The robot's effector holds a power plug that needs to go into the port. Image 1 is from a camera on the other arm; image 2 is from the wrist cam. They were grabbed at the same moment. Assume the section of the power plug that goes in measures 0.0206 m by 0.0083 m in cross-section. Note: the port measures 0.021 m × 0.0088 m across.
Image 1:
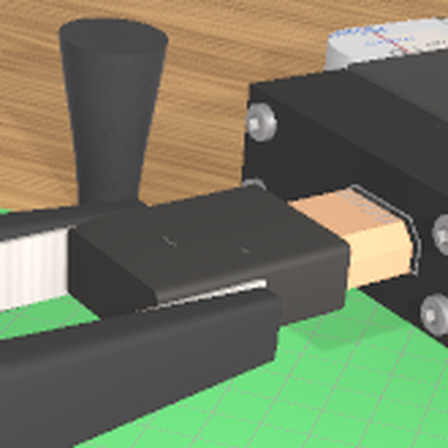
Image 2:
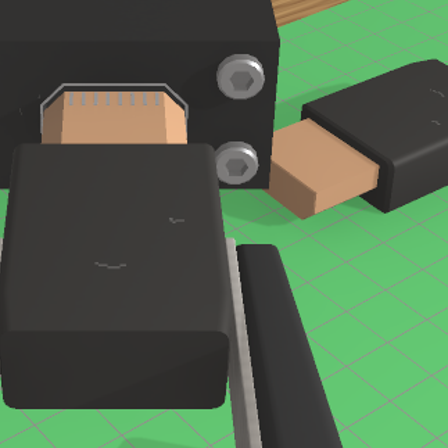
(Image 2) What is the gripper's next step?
It's lined up and straight, so push it straight in.
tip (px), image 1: [373, 226]
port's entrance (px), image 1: [378, 225]
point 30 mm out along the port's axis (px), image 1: [239, 259]
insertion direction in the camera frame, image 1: [0.74, -0.26, 0.63]
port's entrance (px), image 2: [114, 111]
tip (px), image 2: [114, 115]
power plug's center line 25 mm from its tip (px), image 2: [114, 217]
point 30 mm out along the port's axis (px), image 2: [114, 235]
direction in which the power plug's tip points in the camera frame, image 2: [0.00, -0.52, 0.85]
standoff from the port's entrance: 1 mm
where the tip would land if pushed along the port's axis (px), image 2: [114, 111]
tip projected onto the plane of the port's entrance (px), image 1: [378, 225]

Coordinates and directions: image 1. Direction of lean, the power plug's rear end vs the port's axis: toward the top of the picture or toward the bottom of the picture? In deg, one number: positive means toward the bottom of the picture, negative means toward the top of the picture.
0
